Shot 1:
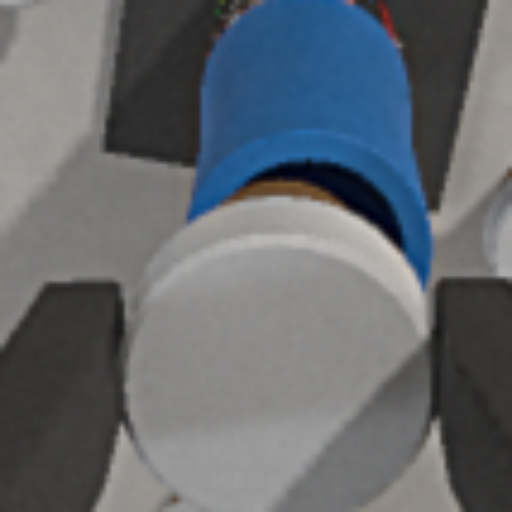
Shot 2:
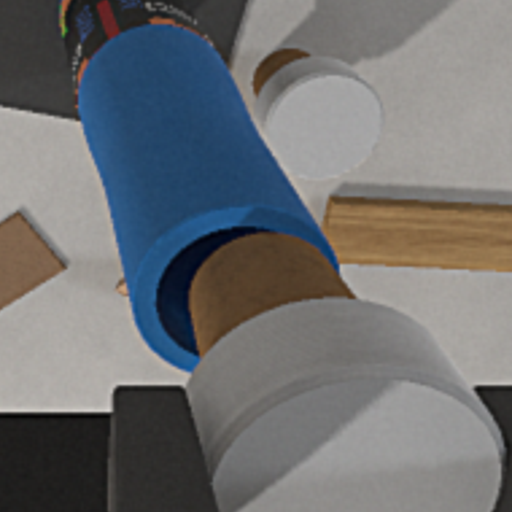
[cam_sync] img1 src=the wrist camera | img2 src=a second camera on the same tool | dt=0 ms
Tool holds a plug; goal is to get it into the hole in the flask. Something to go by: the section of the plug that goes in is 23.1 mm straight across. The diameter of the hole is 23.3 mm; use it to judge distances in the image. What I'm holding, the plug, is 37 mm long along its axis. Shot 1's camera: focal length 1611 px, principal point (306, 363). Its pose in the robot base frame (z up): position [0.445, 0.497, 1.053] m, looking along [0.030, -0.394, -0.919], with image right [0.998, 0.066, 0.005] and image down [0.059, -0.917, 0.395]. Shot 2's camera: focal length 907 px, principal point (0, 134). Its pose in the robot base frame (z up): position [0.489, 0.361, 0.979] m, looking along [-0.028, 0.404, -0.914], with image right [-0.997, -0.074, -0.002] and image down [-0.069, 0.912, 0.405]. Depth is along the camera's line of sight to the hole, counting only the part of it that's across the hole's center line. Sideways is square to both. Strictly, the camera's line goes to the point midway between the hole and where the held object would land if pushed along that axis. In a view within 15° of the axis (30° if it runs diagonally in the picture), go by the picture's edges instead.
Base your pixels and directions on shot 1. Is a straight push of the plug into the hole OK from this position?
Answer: Not yet. Shift the plug 3.3 mm right and 1.0 mm closer to the camera. Then push it straight in.
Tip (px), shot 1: (280, 263)
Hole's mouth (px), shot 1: (308, 252)
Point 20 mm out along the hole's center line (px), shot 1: (309, 312)
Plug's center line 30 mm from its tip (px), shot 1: (278, 362)
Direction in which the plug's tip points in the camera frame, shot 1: [-0.01, -0.40, 0.92]
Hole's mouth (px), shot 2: (236, 296)
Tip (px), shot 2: (262, 295)
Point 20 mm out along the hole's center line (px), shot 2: (274, 387)
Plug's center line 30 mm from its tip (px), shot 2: (330, 446)
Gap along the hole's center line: 1.2 mm
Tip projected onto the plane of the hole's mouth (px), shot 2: (259, 290)
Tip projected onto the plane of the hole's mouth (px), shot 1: (280, 259)

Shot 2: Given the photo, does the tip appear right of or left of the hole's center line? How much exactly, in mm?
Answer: Right, 3.4 mm

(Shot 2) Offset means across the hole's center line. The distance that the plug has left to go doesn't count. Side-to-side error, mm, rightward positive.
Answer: 3.4 mm
